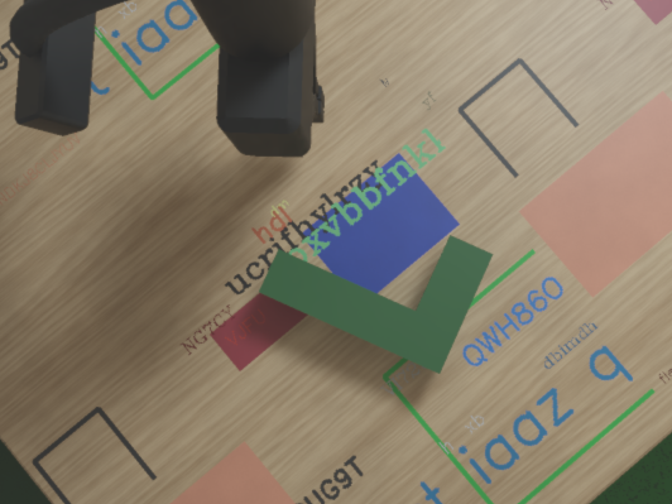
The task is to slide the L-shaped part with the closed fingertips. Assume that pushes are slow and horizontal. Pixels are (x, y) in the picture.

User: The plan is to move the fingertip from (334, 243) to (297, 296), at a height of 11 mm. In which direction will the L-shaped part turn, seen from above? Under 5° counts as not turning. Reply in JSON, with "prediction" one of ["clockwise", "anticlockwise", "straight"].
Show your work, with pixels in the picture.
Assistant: In the picture, it goes mostly down.
The center of mass is at (387, 304).
The push's line passes left of the center of mass.
Pushing down, left of the center of mass, turns it counterclockwise.
Answer: {"prediction": "anticlockwise"}
